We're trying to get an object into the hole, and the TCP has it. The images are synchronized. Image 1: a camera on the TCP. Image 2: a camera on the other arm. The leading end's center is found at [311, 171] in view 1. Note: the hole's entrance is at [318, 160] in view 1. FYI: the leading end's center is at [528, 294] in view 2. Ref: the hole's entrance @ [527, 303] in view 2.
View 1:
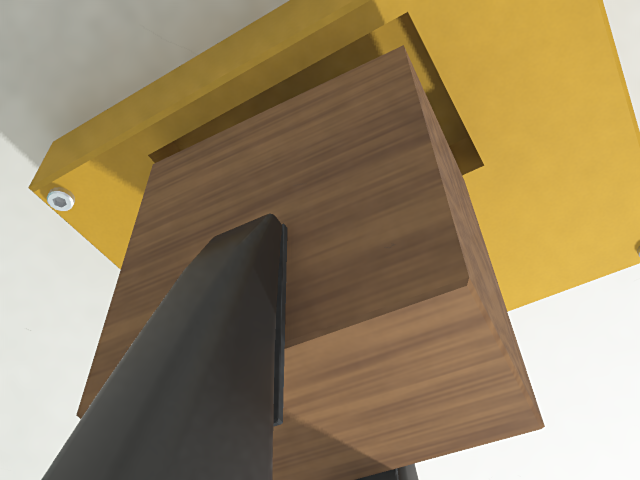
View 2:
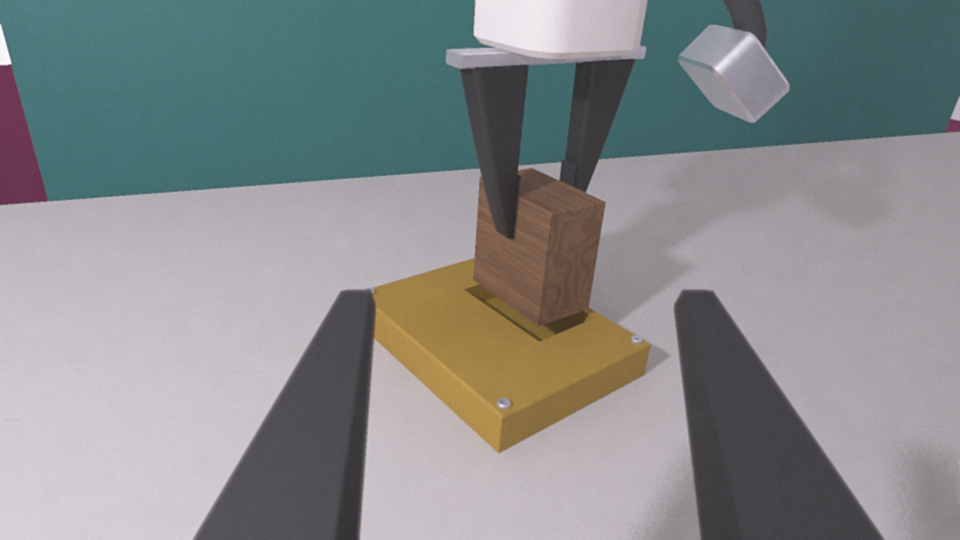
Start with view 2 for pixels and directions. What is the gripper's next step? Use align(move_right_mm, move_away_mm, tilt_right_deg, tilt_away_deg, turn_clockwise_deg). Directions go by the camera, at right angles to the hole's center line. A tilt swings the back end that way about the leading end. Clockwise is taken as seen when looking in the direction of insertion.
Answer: align(-0.1, -1.7, 0, 0, -3)
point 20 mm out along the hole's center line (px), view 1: [320, 218]
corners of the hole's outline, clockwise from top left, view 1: [147, 155], [407, 11], [484, 165], [253, 269]
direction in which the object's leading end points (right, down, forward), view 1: [-0.02, -0.66, 0.75]
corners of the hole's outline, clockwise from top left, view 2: [463, 289], [518, 271], [595, 318], [539, 341]
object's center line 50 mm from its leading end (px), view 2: [538, 210]
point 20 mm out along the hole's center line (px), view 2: [531, 271]
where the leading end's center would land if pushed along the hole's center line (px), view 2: [528, 301]
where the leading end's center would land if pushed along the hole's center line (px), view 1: [311, 158]
